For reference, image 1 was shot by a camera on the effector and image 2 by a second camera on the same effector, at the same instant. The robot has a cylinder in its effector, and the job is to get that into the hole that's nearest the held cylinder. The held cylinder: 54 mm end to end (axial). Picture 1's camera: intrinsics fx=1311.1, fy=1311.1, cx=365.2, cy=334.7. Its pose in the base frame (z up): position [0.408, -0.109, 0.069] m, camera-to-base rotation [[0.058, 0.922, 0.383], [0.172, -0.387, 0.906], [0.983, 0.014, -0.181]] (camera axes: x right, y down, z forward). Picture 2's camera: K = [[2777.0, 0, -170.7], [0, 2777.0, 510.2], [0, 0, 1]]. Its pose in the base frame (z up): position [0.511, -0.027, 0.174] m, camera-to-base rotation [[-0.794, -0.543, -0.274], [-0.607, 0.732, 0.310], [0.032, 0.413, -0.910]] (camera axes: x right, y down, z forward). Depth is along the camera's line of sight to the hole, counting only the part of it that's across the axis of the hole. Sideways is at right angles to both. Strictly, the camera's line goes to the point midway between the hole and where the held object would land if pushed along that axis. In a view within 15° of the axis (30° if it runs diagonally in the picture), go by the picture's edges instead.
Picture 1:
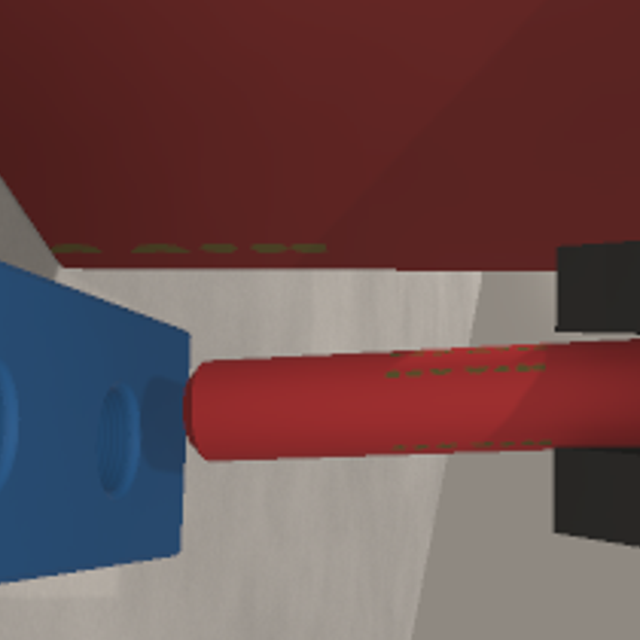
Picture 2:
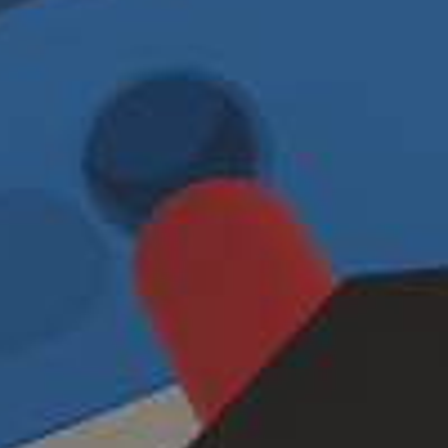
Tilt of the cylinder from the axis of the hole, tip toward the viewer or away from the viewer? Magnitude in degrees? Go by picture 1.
away, 2°
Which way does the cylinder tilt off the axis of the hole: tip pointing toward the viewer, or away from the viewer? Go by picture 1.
away
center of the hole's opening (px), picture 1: (119, 440)
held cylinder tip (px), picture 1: (195, 411)
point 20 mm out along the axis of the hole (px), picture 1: (326, 446)
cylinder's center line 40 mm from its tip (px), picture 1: (630, 392)
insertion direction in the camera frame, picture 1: [-0.98, -0.01, 0.18]
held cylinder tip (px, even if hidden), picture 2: (212, 252)
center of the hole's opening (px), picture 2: (172, 165)
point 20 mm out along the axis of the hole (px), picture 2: (229, 285)
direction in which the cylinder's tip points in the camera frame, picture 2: [-0.09, -0.45, 0.89]
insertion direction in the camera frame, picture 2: [-0.03, -0.41, 0.91]
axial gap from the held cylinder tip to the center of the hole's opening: 7.4 mm
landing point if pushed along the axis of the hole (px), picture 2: (192, 209)
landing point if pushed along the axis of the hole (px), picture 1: (120, 409)
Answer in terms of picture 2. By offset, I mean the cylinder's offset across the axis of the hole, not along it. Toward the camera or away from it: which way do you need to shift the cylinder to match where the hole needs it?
Toward
